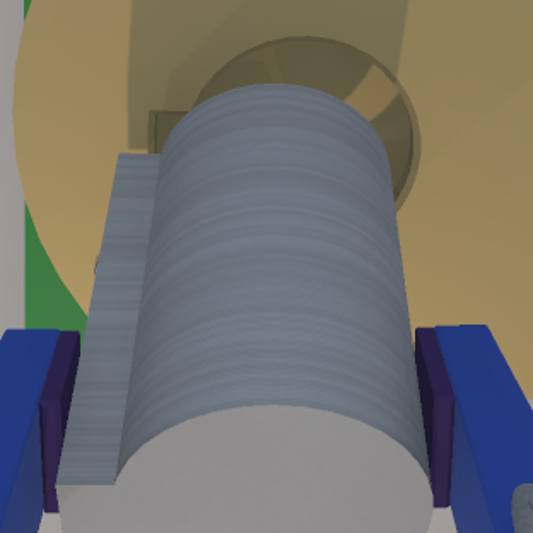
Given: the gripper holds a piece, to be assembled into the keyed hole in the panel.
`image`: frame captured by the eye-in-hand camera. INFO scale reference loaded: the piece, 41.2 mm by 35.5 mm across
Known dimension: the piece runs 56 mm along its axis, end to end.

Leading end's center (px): (273, 178)
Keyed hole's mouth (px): (302, 150)
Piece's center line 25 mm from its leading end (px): (273, 299)
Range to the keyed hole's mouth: 18.0 cm
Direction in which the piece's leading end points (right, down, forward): [-0.01, -0.52, 0.85]
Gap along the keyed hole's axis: 7.0 mm
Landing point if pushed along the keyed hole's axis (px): (273, 160)
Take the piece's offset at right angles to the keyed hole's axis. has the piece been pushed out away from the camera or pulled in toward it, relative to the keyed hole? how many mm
pushed out away from the camera, 1.3 mm
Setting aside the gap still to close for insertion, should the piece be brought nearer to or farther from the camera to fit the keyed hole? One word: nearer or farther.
nearer
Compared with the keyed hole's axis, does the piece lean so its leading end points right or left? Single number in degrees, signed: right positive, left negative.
2.8
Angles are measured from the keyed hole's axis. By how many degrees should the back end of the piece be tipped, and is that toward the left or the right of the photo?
2.8°, toward the right.
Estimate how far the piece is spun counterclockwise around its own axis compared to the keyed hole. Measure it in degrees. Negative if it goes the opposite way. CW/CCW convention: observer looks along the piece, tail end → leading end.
2.6
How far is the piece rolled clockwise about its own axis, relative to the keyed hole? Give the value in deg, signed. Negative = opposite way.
-2.6
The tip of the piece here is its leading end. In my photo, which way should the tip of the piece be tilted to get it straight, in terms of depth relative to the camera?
Away from the camera
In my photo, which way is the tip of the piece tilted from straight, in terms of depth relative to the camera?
Toward the camera
